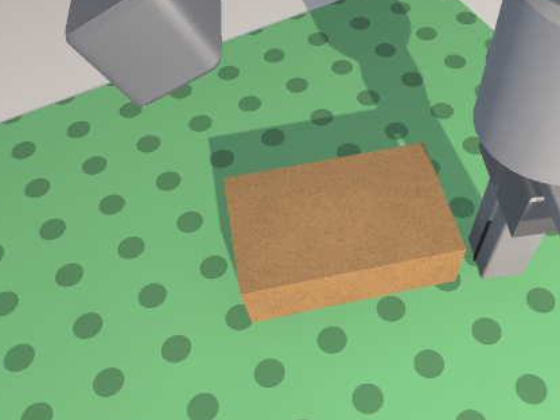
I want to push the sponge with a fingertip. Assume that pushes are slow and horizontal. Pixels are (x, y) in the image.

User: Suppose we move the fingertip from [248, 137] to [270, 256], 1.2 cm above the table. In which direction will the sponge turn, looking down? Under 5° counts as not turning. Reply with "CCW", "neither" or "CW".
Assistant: CCW
